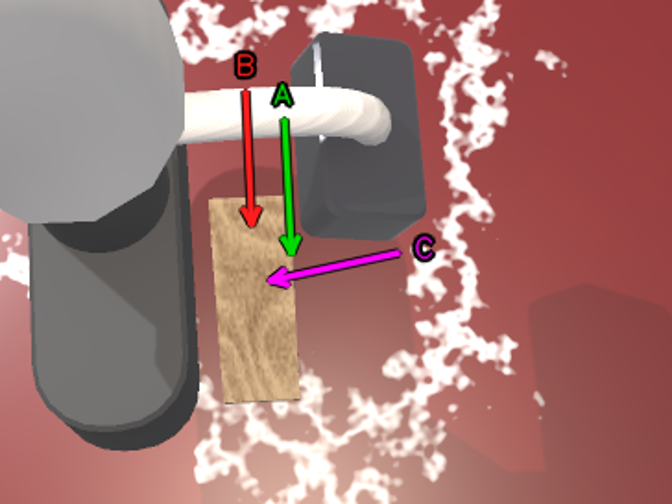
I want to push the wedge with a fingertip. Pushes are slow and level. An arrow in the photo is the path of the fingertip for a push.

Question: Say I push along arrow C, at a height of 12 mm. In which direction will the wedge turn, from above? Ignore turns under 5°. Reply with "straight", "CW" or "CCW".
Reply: straight

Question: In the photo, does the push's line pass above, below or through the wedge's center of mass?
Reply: Through it

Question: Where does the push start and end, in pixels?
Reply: From (397, 253) to (271, 280)
